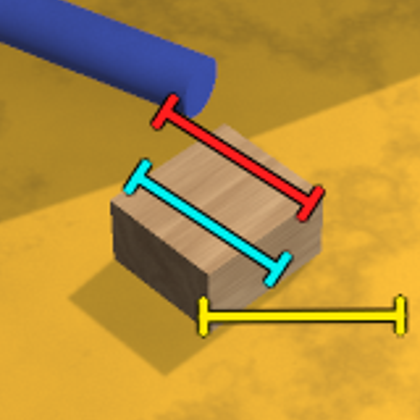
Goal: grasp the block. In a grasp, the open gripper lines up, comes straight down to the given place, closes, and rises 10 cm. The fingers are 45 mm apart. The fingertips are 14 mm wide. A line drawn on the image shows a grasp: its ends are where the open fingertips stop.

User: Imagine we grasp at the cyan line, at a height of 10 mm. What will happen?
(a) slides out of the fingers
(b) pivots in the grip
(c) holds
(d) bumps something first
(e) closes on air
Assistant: c
